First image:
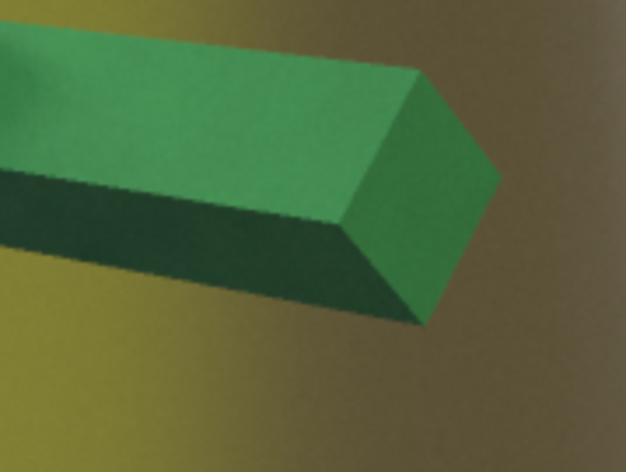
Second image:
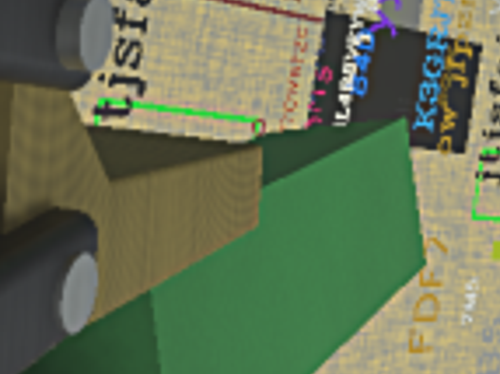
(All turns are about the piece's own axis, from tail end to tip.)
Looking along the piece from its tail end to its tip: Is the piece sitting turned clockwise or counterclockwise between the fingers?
Counterclockwise
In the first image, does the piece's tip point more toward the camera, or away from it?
Toward
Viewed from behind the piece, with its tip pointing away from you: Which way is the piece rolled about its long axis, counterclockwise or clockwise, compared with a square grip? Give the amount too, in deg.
Counterclockwise, 12 deg
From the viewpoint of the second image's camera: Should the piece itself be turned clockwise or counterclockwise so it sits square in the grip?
Clockwise
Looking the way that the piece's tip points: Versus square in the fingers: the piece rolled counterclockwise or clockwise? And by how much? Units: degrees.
Counterclockwise, 12 deg
